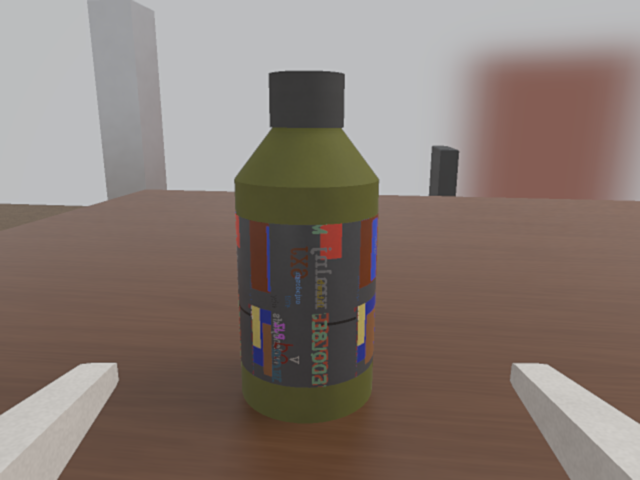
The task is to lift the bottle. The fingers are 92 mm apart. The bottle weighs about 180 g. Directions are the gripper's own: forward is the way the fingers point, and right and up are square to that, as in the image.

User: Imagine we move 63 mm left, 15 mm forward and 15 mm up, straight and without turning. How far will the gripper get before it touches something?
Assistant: All the way
